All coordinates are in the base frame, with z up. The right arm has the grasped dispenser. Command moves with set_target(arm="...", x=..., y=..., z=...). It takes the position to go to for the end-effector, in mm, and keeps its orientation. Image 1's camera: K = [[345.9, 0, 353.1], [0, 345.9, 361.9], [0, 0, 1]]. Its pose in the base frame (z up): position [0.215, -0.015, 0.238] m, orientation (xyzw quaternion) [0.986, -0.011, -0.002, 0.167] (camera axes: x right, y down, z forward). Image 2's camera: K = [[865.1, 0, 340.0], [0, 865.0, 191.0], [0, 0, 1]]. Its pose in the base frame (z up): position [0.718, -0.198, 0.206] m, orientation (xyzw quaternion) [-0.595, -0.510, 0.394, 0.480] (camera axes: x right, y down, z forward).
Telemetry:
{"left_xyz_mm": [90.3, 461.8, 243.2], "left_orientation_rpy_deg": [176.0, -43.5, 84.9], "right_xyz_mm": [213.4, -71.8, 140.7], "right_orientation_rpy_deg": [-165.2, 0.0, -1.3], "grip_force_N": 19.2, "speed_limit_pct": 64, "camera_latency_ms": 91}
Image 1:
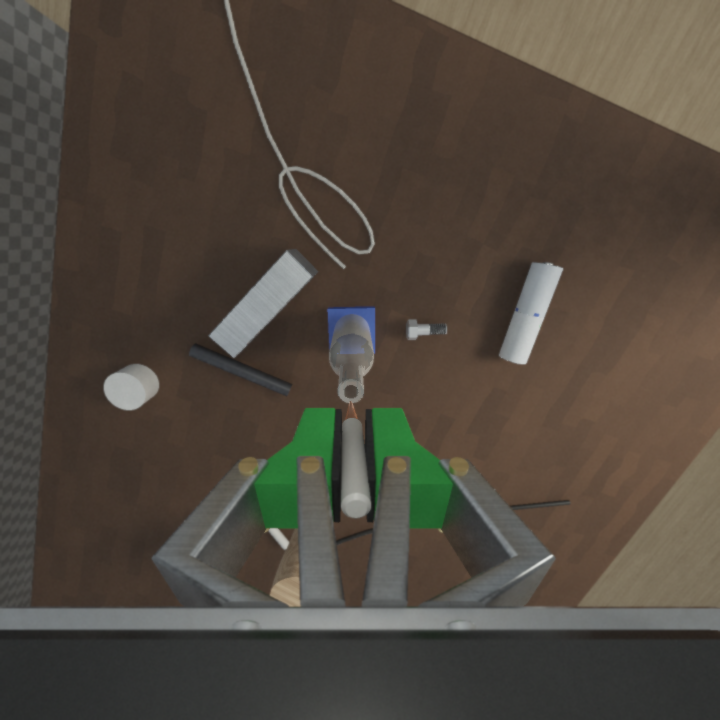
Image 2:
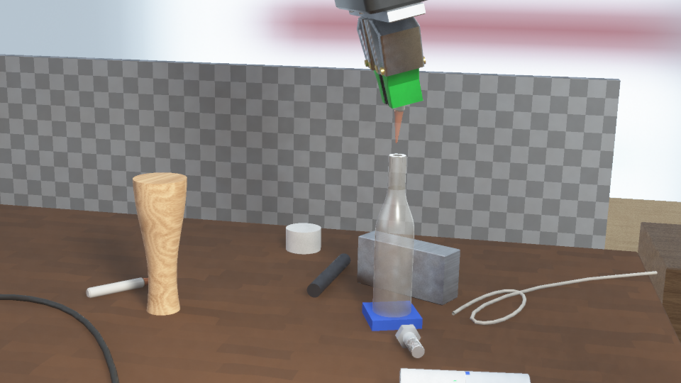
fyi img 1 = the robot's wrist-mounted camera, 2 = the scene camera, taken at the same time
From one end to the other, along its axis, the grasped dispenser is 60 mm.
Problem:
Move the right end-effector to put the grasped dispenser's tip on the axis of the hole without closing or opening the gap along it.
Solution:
set_target(arm="right", x=213.4, y=-70.7, z=140.7)
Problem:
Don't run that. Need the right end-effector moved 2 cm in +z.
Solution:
set_target(arm="right", x=213.4, y=-71.8, z=160.7)
